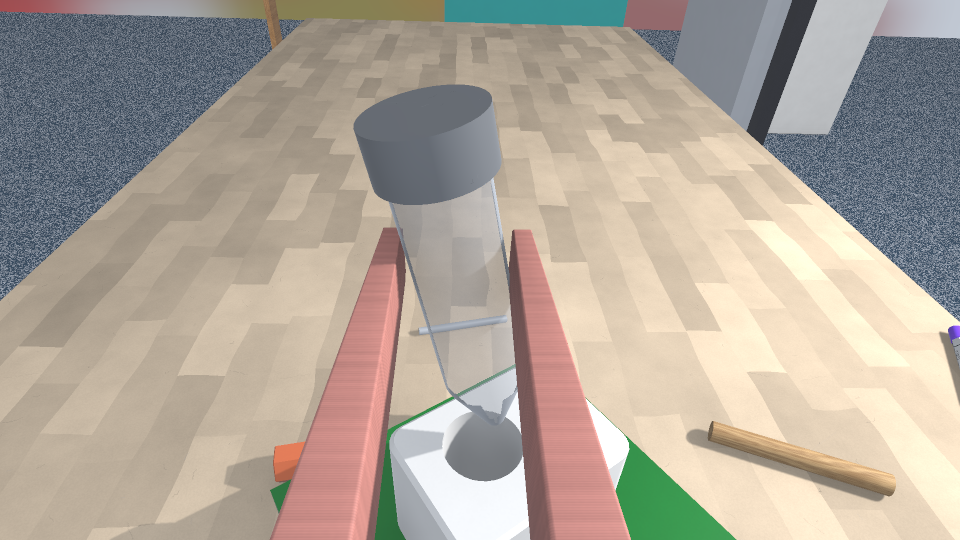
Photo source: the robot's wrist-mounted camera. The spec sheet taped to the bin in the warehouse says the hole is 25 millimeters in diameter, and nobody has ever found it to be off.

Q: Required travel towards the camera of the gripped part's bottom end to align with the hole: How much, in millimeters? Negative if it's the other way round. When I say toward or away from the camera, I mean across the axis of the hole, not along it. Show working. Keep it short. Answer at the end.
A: Tip at (495, 417), hole at (483, 443)
Gap along the axis ≈ 8.8 mm
Pushed straight in, it lands at (493, 435)
Its miss has a component of 9.1 px farther from the camera
Scale that way ≈ 2.77 px/mm
Offset = 9.1 / 2.77 = 3.3 mm
Answer: 3.3
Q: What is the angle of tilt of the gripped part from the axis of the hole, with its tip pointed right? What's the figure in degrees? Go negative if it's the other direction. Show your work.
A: Tip at (495, 417)
50 mm back along its center line: (465, 291)
If it were straight, that would be at (505, 287)
The difference has a component of 40.1 px left
At about 4.09 px/mm, that's 40.1 / 4.09 = 9.8 mm
Its top leans asin(9.8 / 50) = 11° that way, so its tip points right
Answer: 11
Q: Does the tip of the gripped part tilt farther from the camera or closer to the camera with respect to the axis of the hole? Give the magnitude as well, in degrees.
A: 2° farther
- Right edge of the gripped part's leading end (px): (504, 417)
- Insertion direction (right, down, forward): [-0.03, 0.80, 0.59]
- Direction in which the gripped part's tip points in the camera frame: [0.17, 0.79, 0.60]
